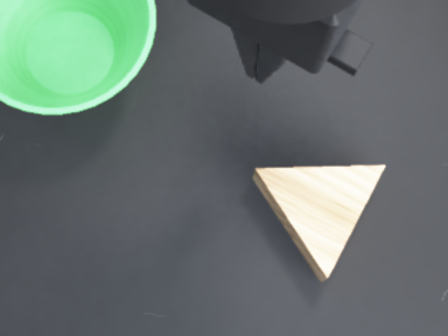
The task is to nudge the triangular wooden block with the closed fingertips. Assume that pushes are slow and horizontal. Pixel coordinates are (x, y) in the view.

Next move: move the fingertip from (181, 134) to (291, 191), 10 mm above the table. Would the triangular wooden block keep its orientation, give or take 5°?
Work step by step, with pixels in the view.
In the view, it goes mostly right.
The center of mass is at (319, 207).
The push's line passes through the center of mass.
Pushing right, through the center of mass, slides it with almost no turn.
Answer: Yes
